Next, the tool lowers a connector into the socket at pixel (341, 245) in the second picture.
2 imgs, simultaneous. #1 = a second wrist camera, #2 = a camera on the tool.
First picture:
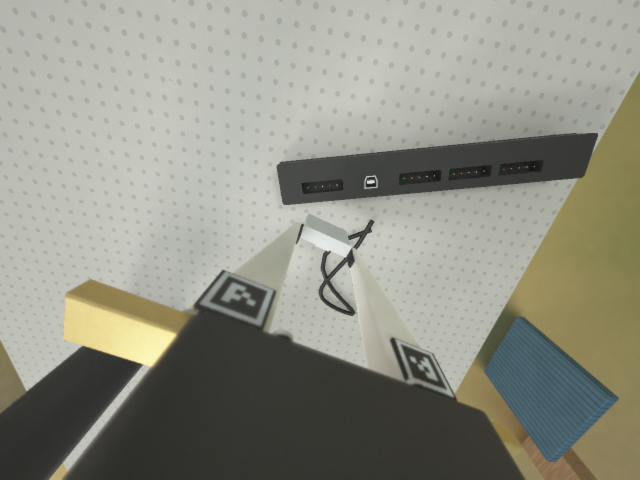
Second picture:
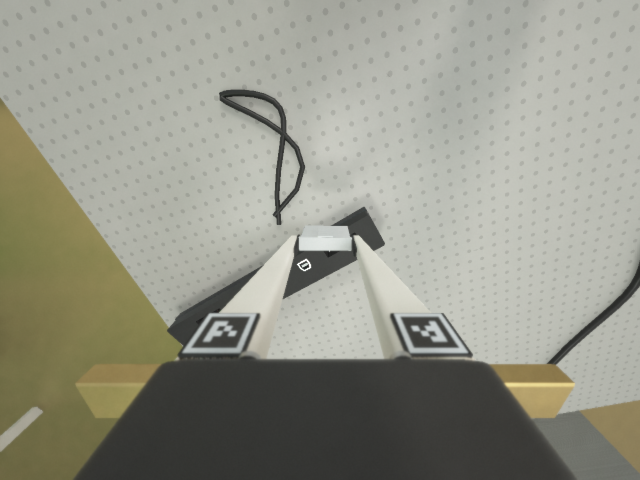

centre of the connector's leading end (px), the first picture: (325, 226)
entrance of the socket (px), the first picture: (322, 186)
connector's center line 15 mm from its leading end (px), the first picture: (325, 234)
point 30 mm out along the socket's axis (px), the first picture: (321, 193)
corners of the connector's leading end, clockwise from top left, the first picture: (308, 212), (346, 231), (341, 240), (303, 222)
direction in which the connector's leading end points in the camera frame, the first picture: [-0.01, -0.42, 0.91]
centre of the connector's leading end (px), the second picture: (326, 230)
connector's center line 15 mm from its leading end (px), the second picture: (325, 237)
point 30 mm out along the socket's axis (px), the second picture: (343, 260)
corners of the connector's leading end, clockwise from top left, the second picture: (304, 225), (347, 225), (347, 236), (304, 235)
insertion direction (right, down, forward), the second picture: [0.00, -0.39, 0.92]
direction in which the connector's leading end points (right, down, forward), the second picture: [0.02, -0.36, 0.93]
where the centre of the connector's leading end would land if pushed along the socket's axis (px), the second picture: (325, 221)
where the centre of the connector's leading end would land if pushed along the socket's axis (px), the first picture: (325, 217)
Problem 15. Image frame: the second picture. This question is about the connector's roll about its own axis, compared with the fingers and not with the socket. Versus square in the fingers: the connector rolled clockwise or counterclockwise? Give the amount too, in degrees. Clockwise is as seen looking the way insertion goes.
0°
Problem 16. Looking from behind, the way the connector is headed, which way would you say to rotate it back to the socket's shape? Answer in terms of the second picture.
Counterclockwise.
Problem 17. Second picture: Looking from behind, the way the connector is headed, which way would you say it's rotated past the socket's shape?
Clockwise.
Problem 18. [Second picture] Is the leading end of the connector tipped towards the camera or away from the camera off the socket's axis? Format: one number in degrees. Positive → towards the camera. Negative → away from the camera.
-2
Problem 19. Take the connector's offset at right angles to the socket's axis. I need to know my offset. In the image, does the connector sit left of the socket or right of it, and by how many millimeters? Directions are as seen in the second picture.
Left of it, 11.4 mm
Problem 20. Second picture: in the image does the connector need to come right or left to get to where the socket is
right
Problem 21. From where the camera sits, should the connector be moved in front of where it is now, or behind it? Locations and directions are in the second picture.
behind
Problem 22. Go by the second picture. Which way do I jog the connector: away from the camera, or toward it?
away
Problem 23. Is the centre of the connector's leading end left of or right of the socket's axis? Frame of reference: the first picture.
right
